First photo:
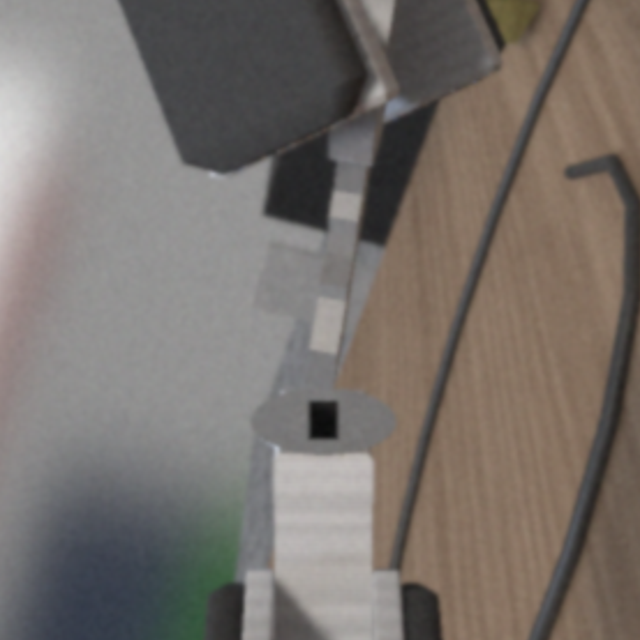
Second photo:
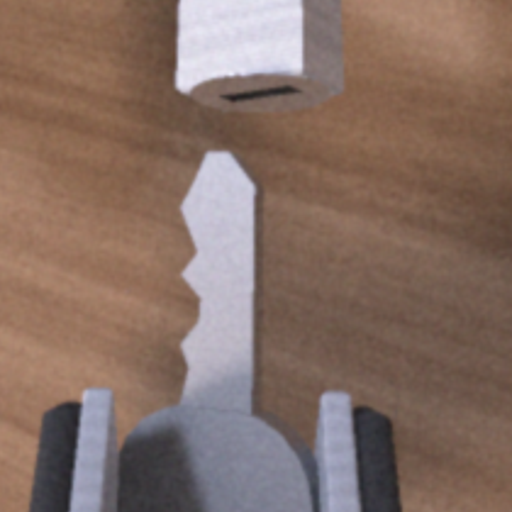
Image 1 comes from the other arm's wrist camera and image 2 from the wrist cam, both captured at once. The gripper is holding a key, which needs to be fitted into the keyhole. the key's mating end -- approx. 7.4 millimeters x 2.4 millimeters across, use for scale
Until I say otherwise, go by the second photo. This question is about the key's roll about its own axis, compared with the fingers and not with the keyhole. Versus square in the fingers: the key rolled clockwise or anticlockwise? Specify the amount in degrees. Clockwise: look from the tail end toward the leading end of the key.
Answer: Anticlockwise, 24°
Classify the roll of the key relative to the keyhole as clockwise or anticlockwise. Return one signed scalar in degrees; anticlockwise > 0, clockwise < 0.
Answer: -7
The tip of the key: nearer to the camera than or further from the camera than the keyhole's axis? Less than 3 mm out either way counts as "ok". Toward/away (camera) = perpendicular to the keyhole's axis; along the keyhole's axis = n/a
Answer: ok
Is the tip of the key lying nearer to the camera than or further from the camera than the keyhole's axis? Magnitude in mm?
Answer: Further, 1.8 mm
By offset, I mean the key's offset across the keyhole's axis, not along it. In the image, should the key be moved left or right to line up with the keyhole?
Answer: Right
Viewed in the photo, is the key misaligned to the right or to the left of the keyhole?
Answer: Left
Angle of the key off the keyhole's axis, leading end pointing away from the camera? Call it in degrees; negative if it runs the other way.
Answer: -9
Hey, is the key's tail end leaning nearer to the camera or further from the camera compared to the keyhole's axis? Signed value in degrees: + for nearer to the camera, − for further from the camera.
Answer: -9
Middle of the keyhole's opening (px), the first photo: x=323, y=419
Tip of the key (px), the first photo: x=321, y=383
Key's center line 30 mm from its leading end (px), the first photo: x=370, y=54
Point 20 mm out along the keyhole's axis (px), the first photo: x=323, y=208
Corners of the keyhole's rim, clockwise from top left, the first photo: x=309, y=400, x=337, y=400, x=339, y=440, x=307, y=440
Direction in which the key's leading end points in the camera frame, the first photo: [-0.14, 0.97, 0.19]
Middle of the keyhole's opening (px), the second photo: x=260, y=93
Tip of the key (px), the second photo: x=223, y=153
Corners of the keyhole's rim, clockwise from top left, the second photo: x=217, y=95, x=289, y=84, x=303, y=91, x=232, y=102
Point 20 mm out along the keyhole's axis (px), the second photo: x=260, y=321
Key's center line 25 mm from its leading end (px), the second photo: x=216, y=449
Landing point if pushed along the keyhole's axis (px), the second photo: x=224, y=98
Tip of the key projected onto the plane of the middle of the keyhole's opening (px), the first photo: x=321, y=440
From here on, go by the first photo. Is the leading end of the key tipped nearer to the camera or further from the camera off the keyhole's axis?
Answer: Further
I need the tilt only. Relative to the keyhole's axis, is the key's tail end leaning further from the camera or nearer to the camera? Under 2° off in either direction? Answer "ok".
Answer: Nearer
